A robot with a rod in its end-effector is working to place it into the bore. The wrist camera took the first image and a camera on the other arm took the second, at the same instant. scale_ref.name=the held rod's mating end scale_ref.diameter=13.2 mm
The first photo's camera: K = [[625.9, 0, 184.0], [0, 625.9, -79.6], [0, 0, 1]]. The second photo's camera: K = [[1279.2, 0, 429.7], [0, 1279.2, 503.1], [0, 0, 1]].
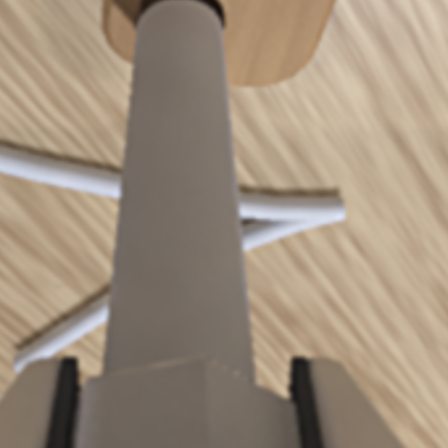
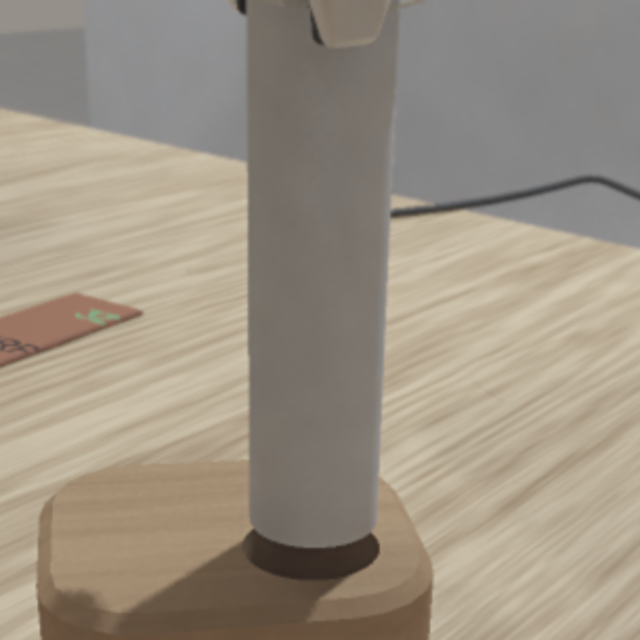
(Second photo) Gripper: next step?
It's lined up and straight, so push it straight in.
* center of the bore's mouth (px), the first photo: (180, 20)
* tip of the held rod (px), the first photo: (179, 34)
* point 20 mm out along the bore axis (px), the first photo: (179, 113)
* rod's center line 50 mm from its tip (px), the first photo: (178, 415)
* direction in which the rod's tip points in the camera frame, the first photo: [-0.01, -0.46, 0.89]
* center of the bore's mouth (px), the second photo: (311, 545)
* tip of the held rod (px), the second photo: (313, 517)
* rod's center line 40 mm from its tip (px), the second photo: (321, 119)
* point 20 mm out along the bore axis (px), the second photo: (315, 365)
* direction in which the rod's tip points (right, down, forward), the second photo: [-0.06, 0.89, 0.44]
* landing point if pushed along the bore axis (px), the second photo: (312, 546)
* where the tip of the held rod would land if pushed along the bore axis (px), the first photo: (179, 20)
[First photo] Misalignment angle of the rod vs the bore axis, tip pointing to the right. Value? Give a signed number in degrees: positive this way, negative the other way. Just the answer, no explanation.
0
